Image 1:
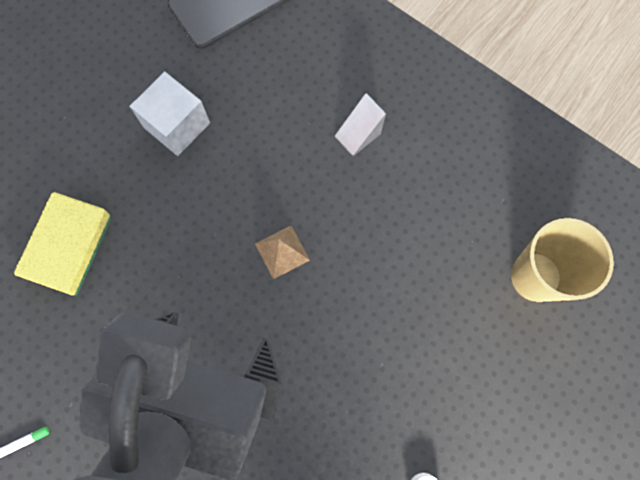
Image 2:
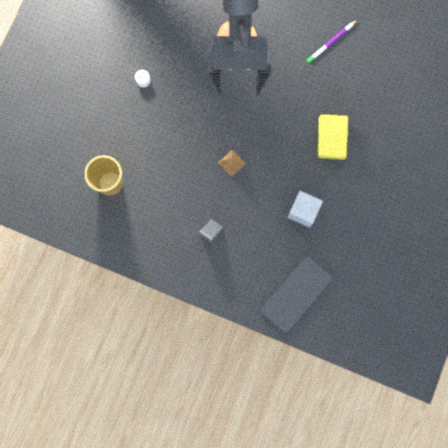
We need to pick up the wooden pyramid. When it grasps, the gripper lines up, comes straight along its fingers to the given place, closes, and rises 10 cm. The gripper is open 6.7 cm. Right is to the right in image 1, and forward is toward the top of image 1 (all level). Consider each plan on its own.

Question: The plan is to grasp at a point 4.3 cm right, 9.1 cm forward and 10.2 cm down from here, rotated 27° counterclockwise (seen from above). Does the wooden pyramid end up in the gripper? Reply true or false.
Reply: false

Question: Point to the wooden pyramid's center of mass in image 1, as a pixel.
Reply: [281, 249]

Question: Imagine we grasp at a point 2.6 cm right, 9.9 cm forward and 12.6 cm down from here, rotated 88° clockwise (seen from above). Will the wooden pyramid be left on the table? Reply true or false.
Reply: true

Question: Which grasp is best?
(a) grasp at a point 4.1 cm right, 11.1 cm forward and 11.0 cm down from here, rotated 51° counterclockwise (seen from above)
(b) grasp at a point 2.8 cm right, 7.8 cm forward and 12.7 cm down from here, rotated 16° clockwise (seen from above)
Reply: (a)

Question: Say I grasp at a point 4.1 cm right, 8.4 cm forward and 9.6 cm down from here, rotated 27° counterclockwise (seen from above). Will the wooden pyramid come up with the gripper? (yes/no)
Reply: no

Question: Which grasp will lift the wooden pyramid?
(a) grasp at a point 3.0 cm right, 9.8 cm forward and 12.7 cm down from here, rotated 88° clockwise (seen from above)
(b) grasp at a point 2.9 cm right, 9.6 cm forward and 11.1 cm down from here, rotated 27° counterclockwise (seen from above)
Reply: (b)

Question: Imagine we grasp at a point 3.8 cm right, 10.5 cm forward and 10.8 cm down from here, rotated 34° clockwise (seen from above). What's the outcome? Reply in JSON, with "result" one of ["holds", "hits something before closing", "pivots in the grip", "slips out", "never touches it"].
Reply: {"result": "holds"}

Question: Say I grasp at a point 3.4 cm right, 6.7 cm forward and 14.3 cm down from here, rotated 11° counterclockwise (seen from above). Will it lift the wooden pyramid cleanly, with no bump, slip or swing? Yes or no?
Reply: No
